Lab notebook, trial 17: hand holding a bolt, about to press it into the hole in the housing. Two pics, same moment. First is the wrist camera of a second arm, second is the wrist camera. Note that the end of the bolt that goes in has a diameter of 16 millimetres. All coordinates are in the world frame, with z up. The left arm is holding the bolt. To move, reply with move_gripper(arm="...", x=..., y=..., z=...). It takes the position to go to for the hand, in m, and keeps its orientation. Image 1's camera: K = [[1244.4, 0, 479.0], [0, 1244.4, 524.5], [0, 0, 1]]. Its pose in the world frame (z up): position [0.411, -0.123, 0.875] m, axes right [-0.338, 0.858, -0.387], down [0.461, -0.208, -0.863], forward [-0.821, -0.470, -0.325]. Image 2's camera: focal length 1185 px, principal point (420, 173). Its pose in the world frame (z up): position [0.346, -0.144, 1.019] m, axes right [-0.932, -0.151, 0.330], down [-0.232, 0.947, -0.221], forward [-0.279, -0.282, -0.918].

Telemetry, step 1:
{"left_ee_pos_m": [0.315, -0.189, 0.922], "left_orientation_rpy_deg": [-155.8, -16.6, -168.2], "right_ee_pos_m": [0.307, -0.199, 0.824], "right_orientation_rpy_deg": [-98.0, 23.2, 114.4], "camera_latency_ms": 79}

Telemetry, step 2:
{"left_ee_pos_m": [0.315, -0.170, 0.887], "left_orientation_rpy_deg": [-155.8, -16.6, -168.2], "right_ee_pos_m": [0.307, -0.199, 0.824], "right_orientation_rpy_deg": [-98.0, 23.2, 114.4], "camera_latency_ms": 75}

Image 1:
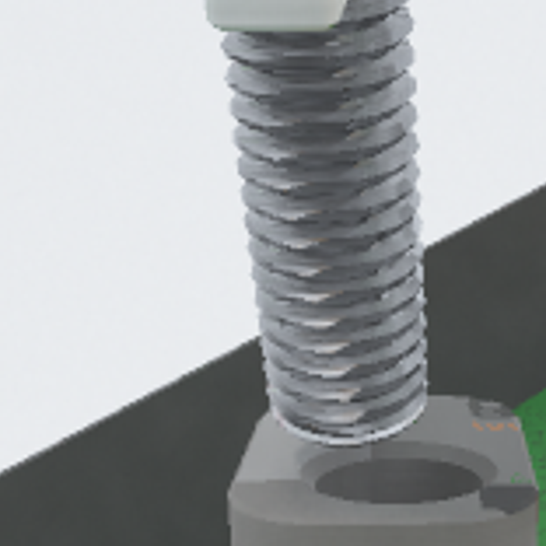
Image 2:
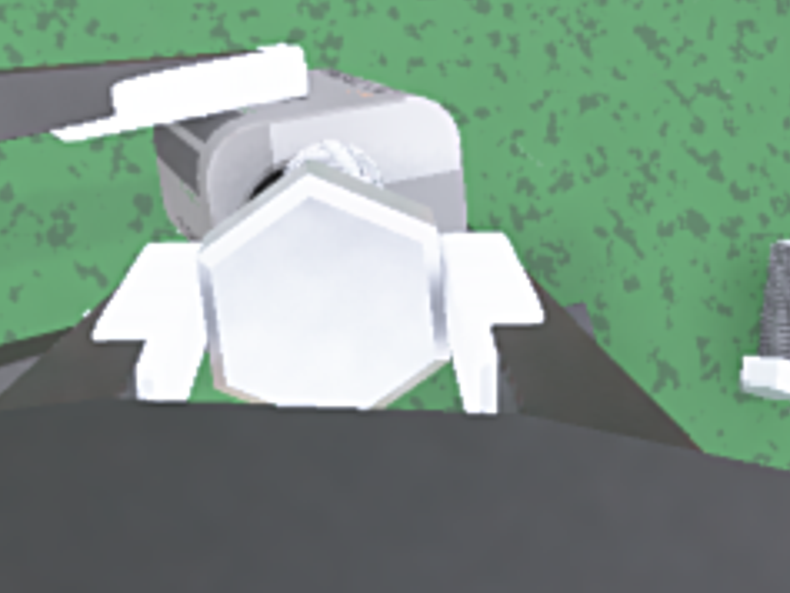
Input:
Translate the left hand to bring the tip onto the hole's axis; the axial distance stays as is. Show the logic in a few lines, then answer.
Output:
Now at [0.315, -0.170, 0.887]
Move by [0.002, 0.006, -0.002]
x: 0.315 + 0.002 = 0.317
y: -0.170 + 0.006 = -0.164
z: 0.887 - 0.002 = 0.885
So: move_gripper(arm="left", x=0.317, y=-0.164, z=0.885)
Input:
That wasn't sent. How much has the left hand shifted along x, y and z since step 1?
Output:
[0.000, 0.019, -0.035]
